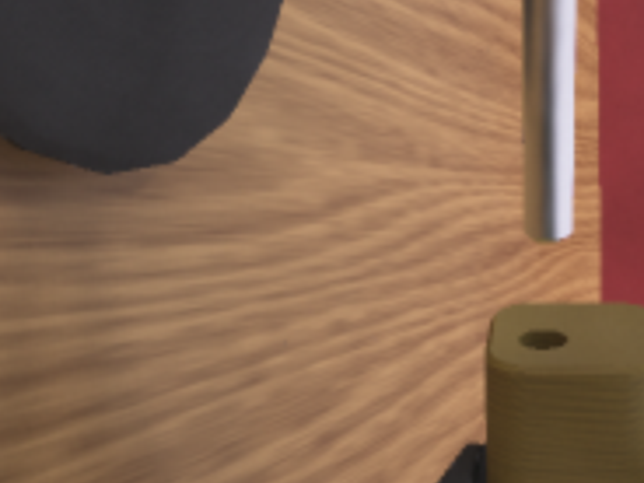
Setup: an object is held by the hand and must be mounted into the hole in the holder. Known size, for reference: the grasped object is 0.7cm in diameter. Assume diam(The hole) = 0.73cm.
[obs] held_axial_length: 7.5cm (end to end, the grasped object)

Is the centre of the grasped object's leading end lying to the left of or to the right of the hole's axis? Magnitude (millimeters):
Right, 0.6 mm

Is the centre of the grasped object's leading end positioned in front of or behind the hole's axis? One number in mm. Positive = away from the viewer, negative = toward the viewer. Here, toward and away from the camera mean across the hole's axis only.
1.6

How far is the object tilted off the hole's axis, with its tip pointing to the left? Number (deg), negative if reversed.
0

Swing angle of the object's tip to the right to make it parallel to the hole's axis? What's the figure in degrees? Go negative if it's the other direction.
0

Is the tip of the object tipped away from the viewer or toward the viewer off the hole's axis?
Away

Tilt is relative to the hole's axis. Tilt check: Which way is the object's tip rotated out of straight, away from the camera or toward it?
The tip is rotated 6° away from the camera.

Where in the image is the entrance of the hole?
[543, 339]

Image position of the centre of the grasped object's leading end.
[547, 235]

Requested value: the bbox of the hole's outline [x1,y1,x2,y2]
[518, 329, 568, 349]

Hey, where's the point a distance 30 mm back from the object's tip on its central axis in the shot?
[548, 21]

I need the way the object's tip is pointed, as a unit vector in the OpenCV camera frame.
[0.03, 0.86, 0.51]

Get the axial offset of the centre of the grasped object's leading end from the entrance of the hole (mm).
15.2 mm

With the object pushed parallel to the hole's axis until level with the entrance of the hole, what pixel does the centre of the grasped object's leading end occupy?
[547, 335]

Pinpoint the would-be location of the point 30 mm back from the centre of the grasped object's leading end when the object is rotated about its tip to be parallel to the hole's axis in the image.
[548, 16]

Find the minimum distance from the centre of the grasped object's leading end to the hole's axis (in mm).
1.7 mm
